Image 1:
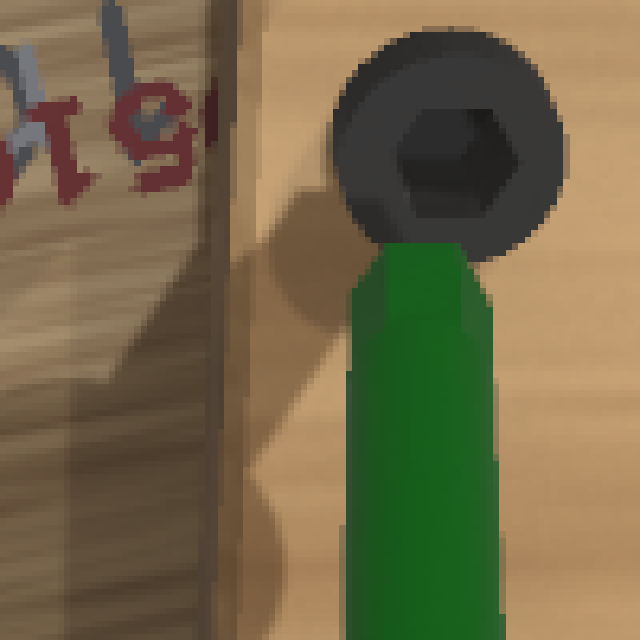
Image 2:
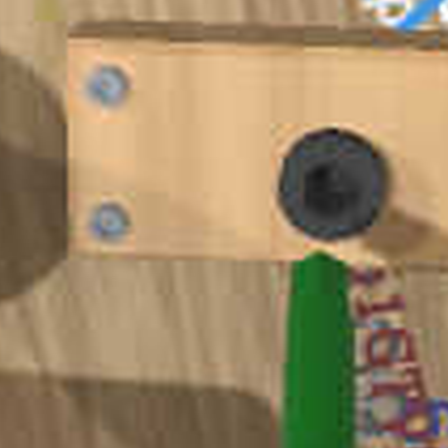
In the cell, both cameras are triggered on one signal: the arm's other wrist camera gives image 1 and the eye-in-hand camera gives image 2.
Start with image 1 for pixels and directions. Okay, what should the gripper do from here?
Tilt the grasped screwdriver's back end 8° to the right, pivoting on its tip. Shift the grasped screwdriver 4.2 mm to the right and 1.6 mm further from the camera. Then push it straight in.
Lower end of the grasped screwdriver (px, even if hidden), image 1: (419, 293)
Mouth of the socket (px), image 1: (453, 162)
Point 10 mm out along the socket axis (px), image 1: (478, 231)
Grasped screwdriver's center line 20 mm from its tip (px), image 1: (421, 482)
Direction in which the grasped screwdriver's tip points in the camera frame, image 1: [0.00, -0.41, 0.91]
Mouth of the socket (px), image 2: (331, 190)
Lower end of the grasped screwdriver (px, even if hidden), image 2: (319, 277)
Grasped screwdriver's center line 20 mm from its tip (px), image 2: (319, 365)
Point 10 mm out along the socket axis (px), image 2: (325, 217)
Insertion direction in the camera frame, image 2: [0.07, -0.29, 0.95]
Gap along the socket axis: 18.5 mm
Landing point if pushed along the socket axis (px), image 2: (330, 224)
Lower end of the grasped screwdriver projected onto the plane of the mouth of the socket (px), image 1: (378, 162)

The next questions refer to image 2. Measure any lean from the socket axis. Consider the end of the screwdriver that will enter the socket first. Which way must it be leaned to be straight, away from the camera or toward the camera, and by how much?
Away from the camera, 6°

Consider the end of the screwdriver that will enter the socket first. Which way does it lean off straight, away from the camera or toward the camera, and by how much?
Toward the camera, 6°
